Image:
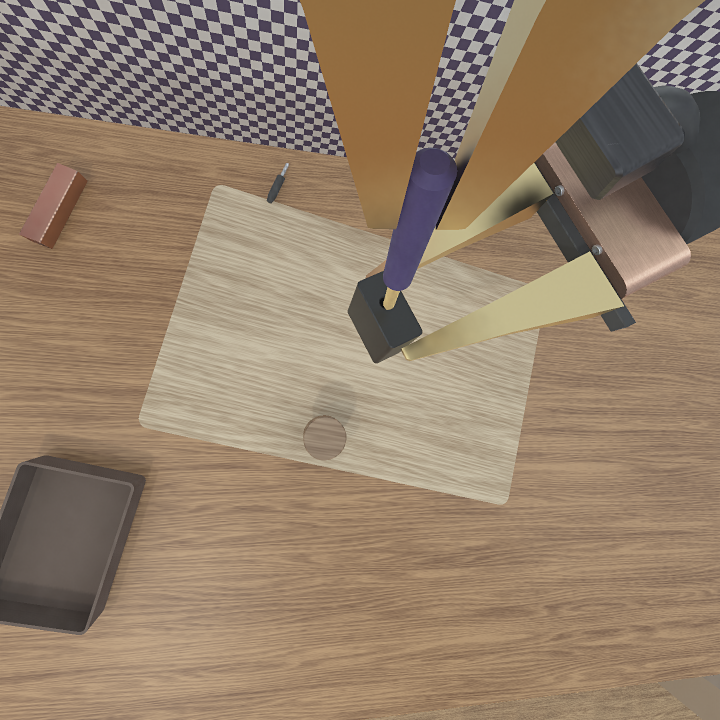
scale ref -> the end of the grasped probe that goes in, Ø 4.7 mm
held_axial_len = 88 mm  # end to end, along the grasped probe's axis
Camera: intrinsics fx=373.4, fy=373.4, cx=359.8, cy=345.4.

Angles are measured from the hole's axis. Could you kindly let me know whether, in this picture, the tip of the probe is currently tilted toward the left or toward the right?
The tip is tilted toward the right.
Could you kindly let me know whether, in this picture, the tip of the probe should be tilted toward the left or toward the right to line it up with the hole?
The tip should be tilted toward the left.
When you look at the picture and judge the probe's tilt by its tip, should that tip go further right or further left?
The tip should go further left.
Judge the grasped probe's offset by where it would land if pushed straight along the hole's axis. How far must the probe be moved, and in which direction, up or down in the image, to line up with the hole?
4 mm up
